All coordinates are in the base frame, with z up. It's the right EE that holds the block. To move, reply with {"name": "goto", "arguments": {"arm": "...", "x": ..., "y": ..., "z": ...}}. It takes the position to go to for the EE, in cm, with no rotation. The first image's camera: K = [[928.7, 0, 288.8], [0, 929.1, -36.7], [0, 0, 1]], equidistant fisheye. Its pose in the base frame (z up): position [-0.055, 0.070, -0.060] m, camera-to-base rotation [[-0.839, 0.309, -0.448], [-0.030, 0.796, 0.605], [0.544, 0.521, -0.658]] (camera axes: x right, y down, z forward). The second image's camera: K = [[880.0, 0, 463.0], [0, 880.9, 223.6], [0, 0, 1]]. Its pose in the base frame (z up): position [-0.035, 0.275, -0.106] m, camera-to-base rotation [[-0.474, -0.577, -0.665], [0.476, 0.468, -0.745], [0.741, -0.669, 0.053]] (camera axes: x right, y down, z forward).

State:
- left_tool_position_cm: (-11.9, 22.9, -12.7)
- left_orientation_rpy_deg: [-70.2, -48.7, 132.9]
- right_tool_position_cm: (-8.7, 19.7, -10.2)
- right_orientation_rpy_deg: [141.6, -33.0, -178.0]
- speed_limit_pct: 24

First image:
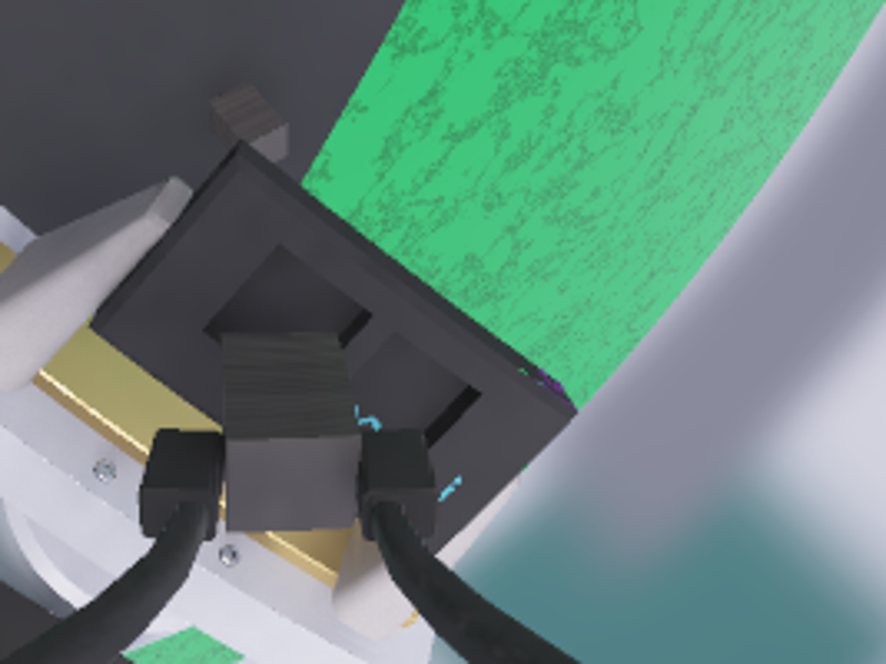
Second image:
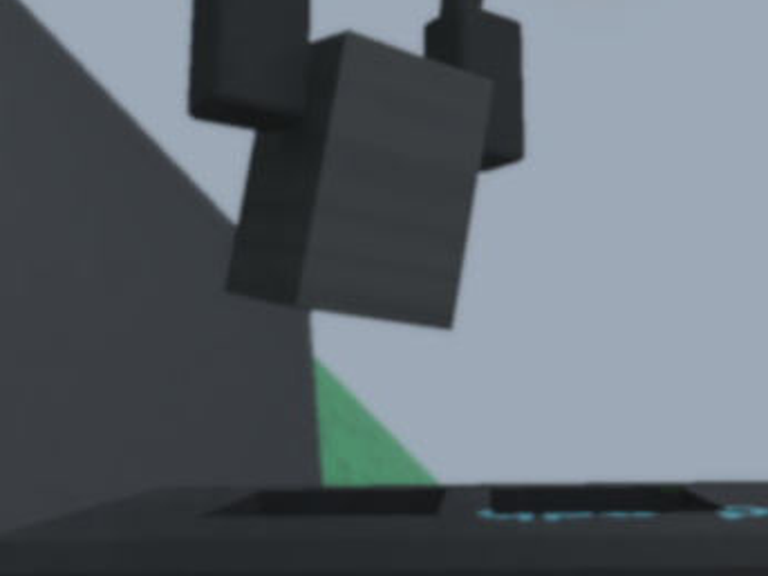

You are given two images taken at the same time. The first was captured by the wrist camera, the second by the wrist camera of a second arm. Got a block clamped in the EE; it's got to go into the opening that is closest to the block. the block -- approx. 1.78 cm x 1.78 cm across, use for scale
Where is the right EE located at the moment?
(-8.7, 19.7, -10.2)
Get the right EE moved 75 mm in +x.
{"name": "goto", "arguments": {"arm": "right", "x": -1.2, "y": 19.7, "z": -10.2}}
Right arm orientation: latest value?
[141.6, -33.0, -178.0]
